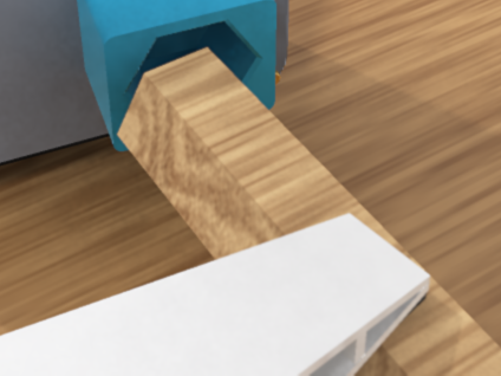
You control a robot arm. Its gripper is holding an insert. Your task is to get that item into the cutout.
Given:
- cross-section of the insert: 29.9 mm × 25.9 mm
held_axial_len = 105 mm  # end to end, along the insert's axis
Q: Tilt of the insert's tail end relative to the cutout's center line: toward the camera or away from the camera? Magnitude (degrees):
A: 1 degree toward
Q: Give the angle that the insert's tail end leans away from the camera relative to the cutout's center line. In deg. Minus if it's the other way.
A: -1
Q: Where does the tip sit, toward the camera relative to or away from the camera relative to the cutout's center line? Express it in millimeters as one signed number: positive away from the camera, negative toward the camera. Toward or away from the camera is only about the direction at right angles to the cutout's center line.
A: -2
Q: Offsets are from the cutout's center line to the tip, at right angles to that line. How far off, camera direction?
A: 2 mm too close to the camera.
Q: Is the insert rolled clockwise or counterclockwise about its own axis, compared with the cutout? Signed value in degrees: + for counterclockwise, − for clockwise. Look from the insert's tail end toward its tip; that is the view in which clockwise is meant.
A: 0
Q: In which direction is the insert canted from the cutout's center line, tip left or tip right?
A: left
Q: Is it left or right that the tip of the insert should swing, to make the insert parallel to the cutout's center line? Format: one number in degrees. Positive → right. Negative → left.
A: 12
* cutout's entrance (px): (194, 76)
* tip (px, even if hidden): (178, 105)
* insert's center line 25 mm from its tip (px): (239, 174)
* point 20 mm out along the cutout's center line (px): (224, 138)
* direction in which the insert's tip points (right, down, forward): [-0.56, -0.44, 0.70]
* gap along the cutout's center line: 7 mm
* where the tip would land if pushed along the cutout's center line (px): (168, 83)
